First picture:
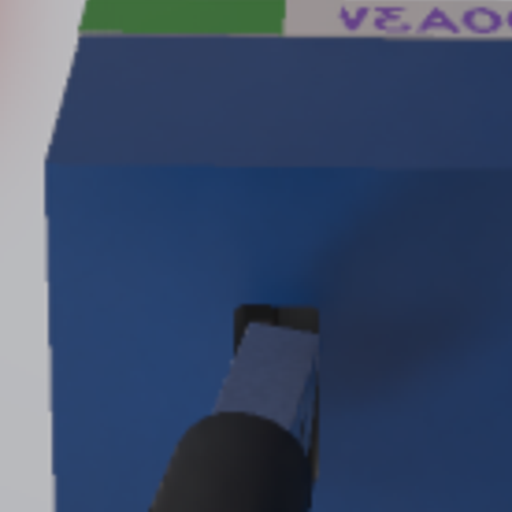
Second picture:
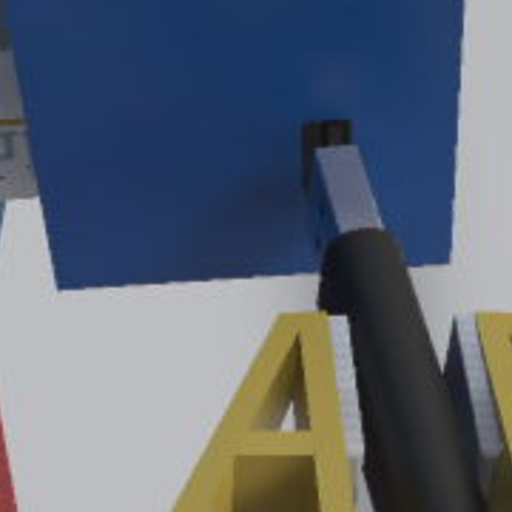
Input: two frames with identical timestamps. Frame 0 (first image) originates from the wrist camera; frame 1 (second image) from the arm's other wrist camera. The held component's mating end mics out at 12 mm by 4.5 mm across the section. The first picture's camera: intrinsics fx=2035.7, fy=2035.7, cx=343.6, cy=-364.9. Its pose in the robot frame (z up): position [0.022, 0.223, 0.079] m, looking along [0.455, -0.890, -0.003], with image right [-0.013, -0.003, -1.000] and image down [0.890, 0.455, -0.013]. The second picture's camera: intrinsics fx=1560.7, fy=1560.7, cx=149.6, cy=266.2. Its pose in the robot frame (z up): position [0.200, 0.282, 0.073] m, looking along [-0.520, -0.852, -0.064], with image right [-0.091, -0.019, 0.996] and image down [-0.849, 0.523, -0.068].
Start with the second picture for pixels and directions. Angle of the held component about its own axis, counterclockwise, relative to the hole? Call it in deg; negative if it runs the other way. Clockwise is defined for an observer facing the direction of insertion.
-5
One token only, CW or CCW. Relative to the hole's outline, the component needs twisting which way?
CCW
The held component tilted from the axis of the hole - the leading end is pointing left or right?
left
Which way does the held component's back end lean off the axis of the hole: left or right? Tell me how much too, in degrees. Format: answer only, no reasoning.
right, 7 degrees
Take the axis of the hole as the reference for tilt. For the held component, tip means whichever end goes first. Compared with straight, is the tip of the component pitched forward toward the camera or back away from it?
The tip is pitched forward toward the camera.
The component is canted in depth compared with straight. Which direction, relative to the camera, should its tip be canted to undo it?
Away from the camera
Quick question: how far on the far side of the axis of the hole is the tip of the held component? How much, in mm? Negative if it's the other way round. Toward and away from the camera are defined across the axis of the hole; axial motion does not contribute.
0
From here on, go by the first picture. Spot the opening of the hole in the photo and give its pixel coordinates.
[276, 397]
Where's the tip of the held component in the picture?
[274, 420]
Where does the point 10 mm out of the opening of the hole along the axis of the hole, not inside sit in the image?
[270, 508]
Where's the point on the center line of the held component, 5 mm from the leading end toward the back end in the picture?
[259, 464]
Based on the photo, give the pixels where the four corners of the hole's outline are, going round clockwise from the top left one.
[232, 304], [320, 305], [318, 486], [233, 486]
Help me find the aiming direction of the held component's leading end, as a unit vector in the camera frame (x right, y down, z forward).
[0.14, -0.12, 0.98]
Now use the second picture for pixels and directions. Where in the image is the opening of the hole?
[327, 167]
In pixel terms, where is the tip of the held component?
[329, 184]
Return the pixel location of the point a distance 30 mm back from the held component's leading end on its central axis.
[400, 417]
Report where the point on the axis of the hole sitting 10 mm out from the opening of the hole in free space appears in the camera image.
[335, 229]
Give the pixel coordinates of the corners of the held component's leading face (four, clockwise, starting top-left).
[313, 146], [356, 142], [343, 219], [303, 223]
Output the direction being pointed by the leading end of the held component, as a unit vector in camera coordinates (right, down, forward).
[-0.15, -0.76, 0.63]
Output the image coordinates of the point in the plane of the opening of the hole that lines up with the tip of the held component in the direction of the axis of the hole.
[327, 168]
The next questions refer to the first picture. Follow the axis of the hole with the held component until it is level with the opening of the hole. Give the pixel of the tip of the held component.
[276, 394]
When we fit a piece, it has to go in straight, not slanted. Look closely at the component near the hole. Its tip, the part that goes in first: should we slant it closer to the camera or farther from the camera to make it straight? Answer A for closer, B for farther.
A
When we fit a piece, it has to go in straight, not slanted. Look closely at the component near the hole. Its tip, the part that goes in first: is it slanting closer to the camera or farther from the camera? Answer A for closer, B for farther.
B
